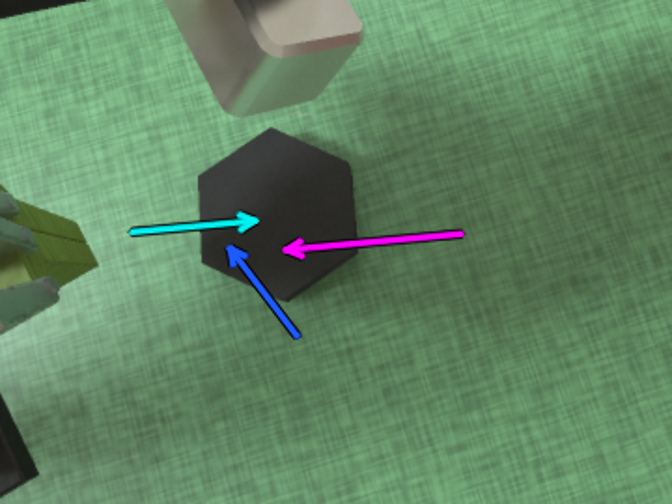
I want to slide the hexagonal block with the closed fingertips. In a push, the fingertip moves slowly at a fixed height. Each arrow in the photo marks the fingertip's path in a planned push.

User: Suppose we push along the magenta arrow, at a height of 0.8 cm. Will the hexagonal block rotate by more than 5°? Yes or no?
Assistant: Yes
